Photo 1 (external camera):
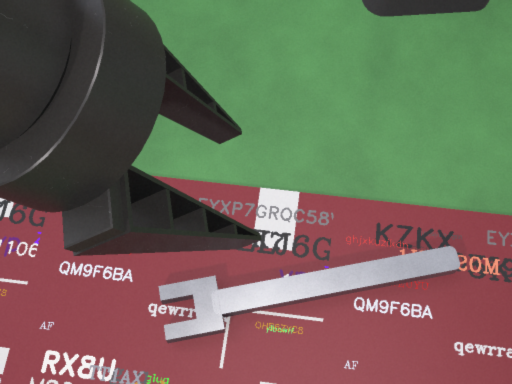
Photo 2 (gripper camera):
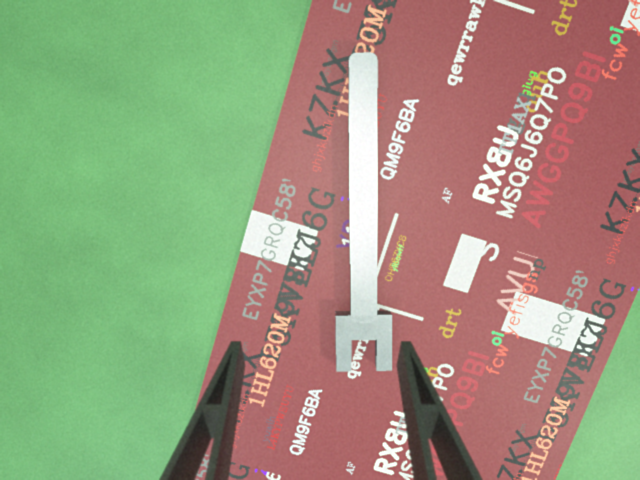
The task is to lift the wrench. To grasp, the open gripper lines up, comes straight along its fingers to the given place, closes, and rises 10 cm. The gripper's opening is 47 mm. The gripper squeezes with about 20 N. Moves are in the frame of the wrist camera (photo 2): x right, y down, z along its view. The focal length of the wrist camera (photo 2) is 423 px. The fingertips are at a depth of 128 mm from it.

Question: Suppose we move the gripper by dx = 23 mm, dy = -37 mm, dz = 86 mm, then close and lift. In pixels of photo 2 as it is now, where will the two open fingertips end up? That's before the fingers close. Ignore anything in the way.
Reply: [319, 235] and [412, 235]

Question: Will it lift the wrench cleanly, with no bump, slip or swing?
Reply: Yes.
